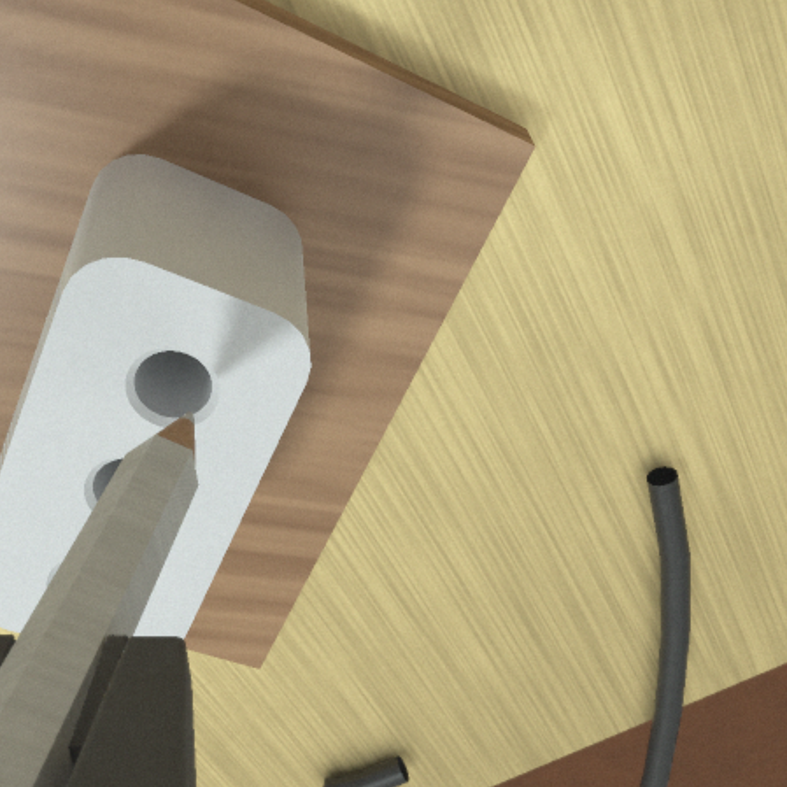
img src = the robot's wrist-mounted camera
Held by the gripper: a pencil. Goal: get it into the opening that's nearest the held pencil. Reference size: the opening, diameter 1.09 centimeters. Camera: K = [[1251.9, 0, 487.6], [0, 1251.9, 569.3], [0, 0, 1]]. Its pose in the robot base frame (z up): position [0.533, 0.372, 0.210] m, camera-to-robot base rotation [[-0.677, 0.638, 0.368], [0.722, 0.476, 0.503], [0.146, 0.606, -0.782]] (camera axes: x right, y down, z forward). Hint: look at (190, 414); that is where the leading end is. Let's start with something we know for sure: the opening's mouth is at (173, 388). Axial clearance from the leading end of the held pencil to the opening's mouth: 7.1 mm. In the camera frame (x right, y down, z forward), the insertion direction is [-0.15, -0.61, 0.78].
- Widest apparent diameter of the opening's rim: 79 px
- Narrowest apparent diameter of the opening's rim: 66 px
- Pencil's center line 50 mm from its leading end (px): (99, 592)
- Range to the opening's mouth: 18.6 cm
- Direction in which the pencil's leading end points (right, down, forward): [-0.02, -0.48, 0.88]
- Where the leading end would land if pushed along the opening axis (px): (192, 389)
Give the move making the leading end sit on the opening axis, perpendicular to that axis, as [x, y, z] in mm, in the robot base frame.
[1.6, -2.2, 0.0]
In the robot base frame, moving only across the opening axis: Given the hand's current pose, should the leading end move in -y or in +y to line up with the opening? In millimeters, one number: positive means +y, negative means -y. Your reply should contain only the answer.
-2.2
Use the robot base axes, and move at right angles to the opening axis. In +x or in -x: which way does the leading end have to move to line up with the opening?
+x
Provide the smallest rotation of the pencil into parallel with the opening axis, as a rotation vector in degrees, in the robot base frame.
[-12, 2, 0]
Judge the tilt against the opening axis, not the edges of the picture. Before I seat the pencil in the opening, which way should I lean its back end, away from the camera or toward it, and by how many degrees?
Away from the camera, by 7.5 degrees.
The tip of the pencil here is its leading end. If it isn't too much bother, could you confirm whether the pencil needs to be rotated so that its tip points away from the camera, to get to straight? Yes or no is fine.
No
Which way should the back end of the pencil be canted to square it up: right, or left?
It should be canted right.
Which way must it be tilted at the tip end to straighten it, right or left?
left
